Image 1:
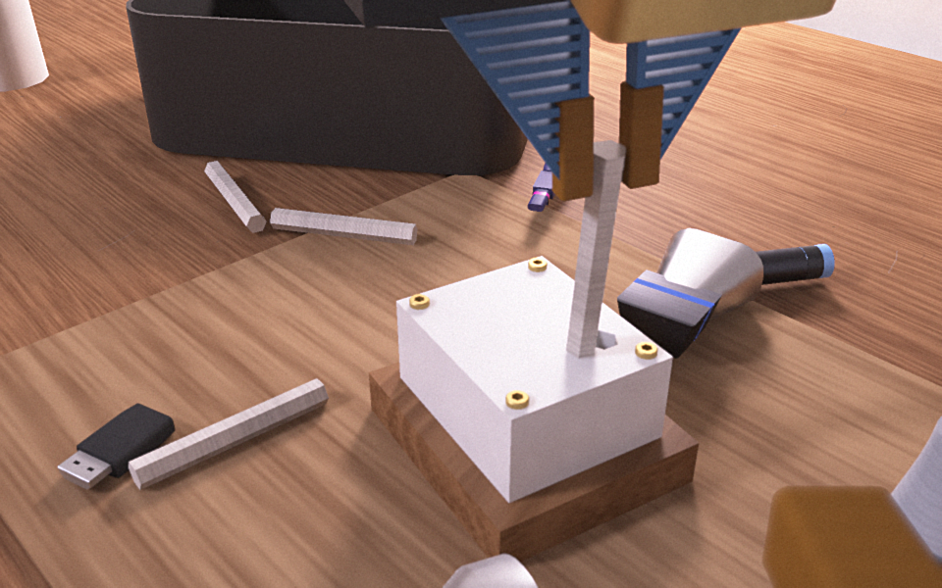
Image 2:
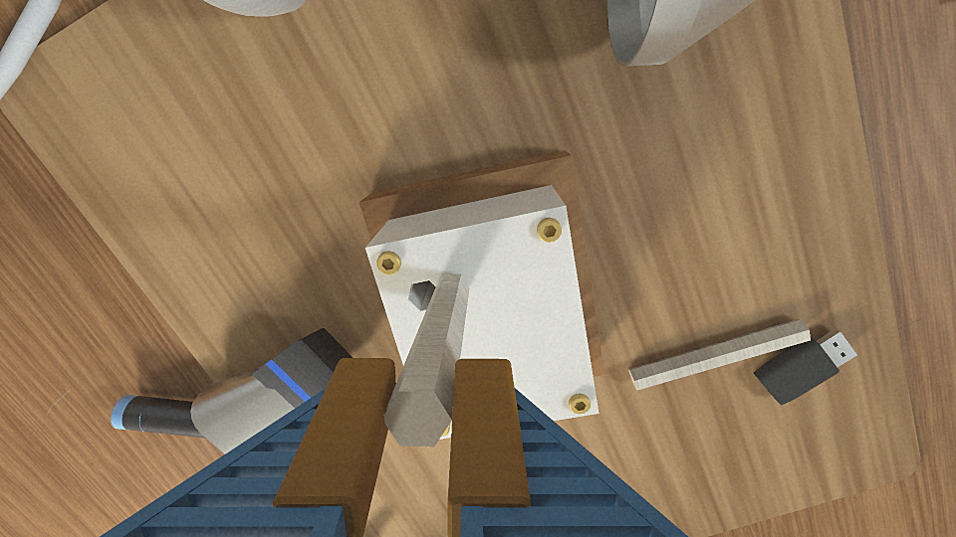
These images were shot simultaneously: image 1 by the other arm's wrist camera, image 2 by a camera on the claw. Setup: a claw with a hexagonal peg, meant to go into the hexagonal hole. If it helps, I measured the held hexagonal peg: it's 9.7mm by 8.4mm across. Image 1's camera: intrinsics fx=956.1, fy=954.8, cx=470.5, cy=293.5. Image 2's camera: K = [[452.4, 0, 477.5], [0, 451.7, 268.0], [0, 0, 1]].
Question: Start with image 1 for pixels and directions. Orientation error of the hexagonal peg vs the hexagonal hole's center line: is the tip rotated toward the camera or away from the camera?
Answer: away
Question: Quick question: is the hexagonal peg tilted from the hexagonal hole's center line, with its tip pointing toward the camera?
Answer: no
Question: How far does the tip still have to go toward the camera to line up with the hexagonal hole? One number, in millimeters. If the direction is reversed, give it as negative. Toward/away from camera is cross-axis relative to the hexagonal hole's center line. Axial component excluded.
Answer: -6.1
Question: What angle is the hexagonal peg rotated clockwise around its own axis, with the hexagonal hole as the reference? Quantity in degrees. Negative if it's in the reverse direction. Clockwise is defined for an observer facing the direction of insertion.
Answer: 13
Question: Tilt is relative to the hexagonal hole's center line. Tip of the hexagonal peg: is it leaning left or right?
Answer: Left.
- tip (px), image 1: (580, 347)
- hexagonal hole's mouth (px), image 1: (602, 339)
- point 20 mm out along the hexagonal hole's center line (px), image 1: (606, 283)
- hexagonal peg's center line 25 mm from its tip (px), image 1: (590, 282)
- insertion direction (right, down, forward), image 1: [0.00, 0.84, 0.54]
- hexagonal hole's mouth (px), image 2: (424, 295)
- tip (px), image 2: (452, 288)
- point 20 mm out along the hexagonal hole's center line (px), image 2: (413, 328)
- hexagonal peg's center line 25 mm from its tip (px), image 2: (444, 317)
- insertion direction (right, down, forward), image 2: [0.03, -0.35, 0.94]
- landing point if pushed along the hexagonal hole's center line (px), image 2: (452, 287)
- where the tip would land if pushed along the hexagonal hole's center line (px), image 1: (580, 349)
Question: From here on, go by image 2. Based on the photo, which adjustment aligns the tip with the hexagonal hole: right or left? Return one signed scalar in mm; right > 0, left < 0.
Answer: -7.1
